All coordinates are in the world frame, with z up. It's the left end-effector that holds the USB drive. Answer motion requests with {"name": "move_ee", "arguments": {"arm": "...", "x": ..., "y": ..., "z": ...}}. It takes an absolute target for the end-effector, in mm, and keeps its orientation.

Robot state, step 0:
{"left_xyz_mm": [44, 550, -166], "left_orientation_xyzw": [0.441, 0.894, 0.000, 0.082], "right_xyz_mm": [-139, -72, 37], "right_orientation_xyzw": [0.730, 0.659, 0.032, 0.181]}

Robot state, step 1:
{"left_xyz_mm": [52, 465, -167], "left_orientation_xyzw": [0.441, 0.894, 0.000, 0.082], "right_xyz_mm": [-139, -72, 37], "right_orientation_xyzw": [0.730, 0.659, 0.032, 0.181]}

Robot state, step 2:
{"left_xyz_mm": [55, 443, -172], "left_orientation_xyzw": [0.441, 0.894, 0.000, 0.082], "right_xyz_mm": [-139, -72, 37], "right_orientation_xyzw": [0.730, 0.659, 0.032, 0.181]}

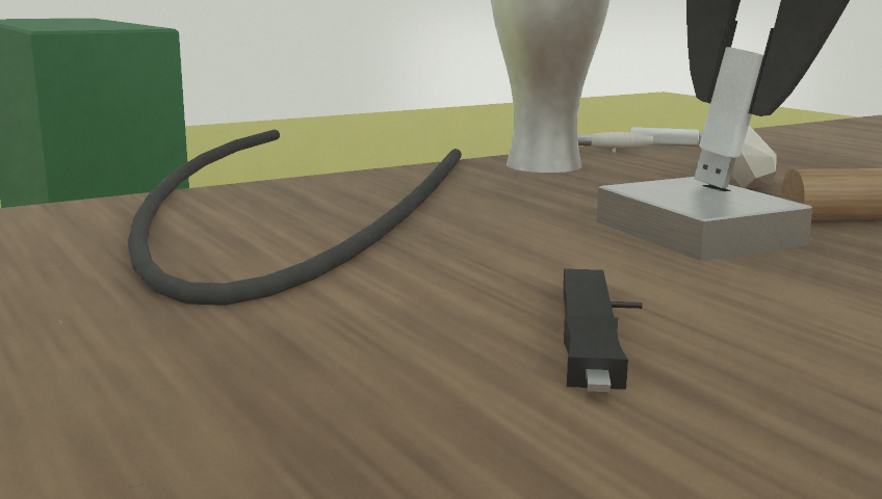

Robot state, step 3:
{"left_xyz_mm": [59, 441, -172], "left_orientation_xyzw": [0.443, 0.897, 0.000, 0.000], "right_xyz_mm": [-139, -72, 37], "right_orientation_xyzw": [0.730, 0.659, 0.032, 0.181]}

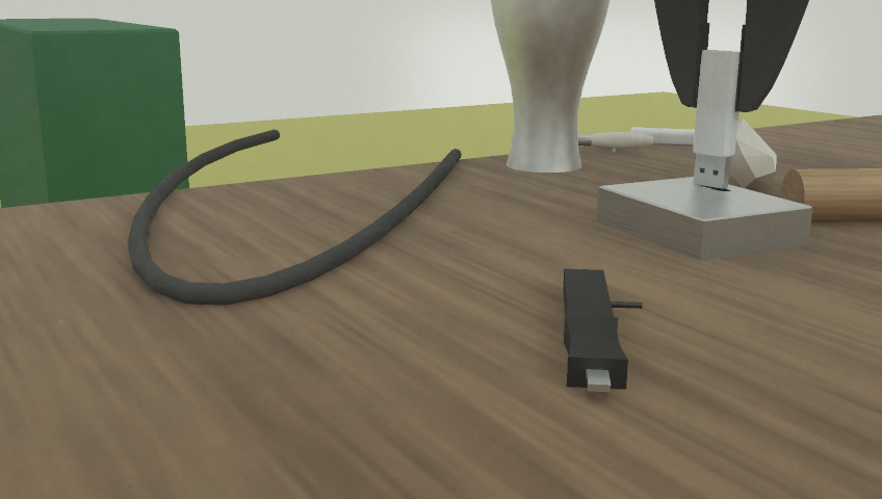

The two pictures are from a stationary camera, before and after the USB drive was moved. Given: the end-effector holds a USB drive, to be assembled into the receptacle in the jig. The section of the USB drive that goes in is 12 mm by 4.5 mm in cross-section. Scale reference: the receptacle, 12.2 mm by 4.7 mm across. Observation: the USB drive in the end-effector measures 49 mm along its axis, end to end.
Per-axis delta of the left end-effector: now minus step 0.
[15, -109, -6]
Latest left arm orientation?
[0.443, 0.897, 0.000, 0.000]
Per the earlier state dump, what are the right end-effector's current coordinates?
[-139, -72, 37]
